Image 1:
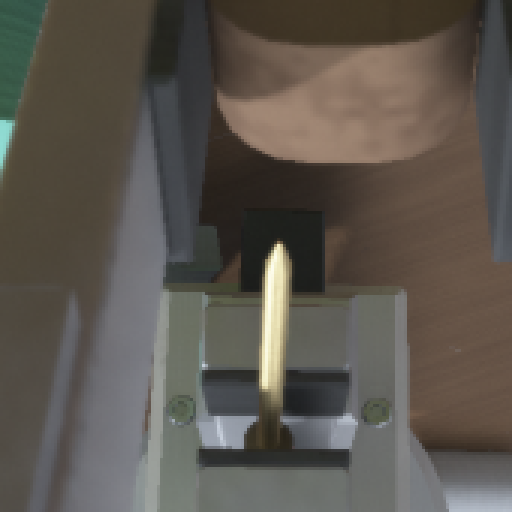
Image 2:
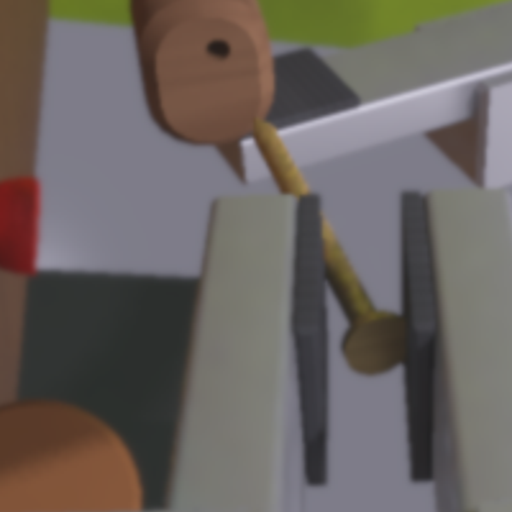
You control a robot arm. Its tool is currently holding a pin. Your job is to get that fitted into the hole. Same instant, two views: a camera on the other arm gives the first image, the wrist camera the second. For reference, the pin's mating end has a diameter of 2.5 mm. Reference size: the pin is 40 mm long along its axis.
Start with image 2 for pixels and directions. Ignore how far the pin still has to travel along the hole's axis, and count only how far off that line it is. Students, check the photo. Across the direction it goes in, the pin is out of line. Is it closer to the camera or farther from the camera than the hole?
Closer
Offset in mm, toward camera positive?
1.5 mm
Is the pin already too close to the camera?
Yes
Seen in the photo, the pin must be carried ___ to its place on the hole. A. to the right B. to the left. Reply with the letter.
B
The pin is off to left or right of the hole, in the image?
Right
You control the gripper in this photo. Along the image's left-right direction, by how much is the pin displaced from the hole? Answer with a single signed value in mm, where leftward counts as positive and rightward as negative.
-1.8 mm
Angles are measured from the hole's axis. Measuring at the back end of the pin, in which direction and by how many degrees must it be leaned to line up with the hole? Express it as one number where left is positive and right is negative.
+6°
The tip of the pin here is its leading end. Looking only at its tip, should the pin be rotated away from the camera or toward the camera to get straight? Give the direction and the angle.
Toward the camera, 3°
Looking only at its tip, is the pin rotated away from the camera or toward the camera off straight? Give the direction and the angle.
Away from the camera, 3°
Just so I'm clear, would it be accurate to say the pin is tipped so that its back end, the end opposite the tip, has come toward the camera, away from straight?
Yes
